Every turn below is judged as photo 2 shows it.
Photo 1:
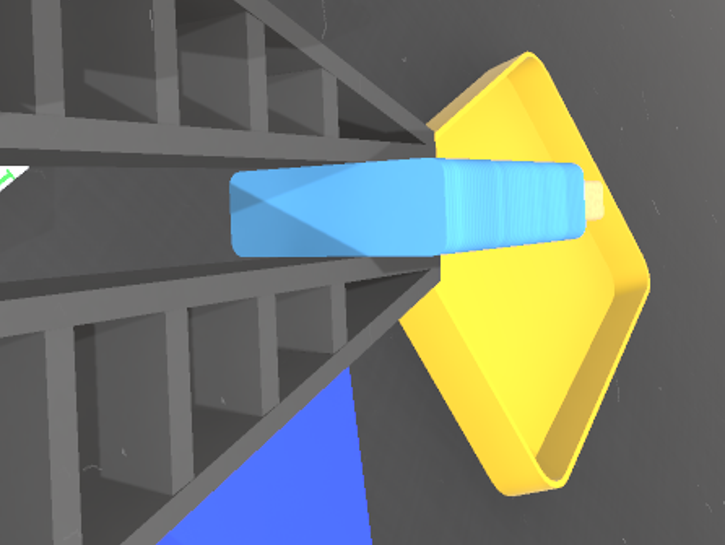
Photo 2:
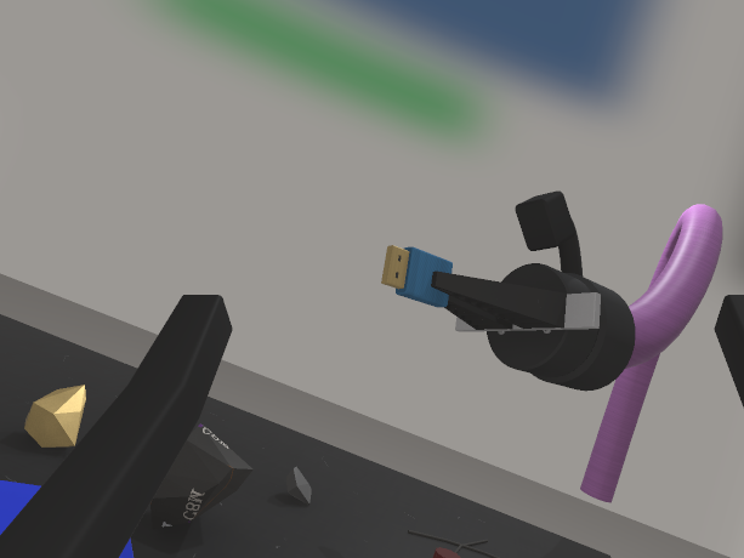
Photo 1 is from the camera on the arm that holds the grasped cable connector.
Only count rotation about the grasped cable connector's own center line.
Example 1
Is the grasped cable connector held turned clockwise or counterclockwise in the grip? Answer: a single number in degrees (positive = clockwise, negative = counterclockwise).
0.0
